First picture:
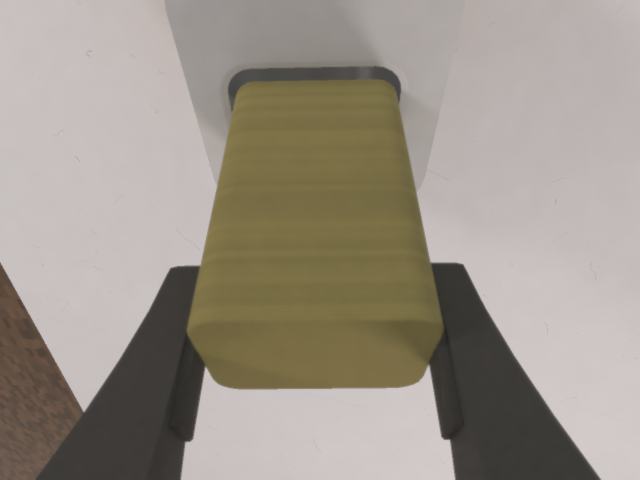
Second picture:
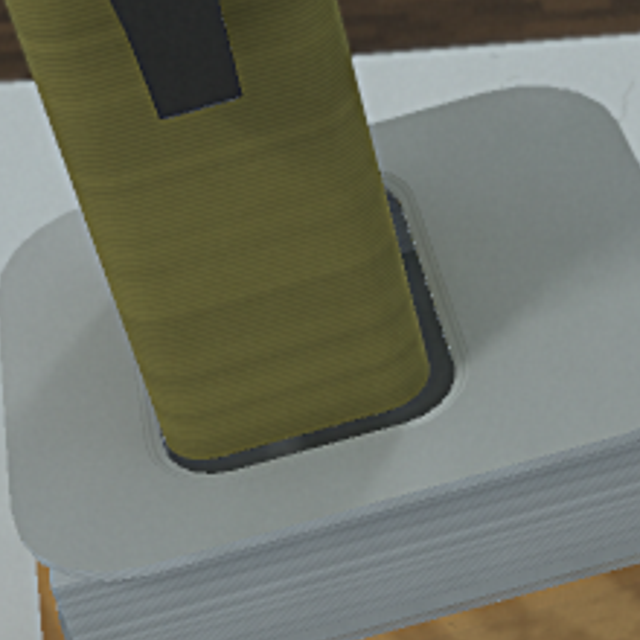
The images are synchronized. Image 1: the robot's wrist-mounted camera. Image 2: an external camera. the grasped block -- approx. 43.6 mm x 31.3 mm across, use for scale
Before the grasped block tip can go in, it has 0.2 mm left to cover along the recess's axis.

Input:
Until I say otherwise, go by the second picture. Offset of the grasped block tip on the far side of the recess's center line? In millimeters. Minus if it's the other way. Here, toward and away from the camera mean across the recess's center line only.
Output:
-0.4
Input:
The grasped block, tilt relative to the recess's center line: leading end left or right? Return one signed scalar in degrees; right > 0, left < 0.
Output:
0
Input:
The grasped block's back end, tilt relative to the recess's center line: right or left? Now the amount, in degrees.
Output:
0°
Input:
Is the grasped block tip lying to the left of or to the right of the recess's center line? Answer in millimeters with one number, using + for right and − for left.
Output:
-1.2
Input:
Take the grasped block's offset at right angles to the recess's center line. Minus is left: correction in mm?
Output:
1.2 mm
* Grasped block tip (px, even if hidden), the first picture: (317, 128)
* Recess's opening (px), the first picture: (315, 125)
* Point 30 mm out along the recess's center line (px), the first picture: (314, 200)
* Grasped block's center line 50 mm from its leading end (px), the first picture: (316, 271)
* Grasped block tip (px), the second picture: (276, 317)
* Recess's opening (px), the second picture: (286, 313)
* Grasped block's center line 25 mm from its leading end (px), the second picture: (226, 153)
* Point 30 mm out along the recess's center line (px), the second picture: (225, 114)
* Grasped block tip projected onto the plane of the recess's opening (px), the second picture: (277, 318)
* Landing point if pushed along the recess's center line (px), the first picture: (317, 128)
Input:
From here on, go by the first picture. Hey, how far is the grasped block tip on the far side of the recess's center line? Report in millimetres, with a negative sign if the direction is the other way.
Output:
1.2
